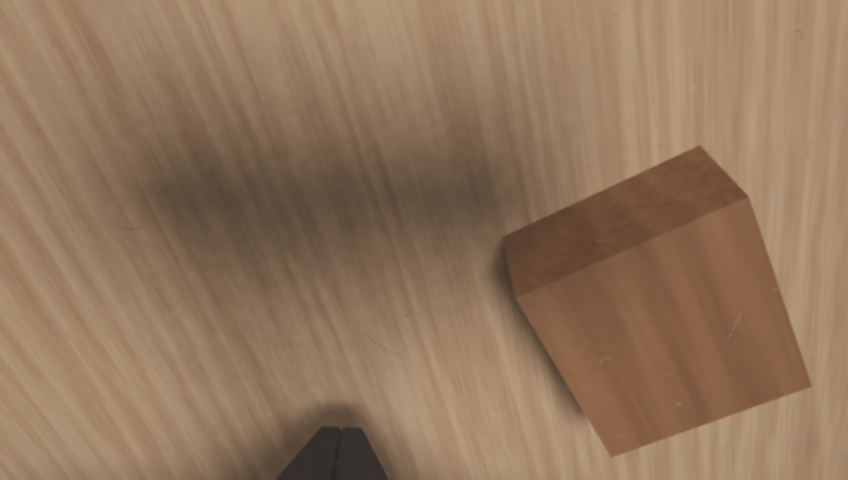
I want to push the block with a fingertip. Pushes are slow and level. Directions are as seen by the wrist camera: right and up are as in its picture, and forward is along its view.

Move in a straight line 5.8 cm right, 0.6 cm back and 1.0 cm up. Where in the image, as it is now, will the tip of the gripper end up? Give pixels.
(679, 398)

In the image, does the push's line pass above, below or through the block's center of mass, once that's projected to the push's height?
Below it

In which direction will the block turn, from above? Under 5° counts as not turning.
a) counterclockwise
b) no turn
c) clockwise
a
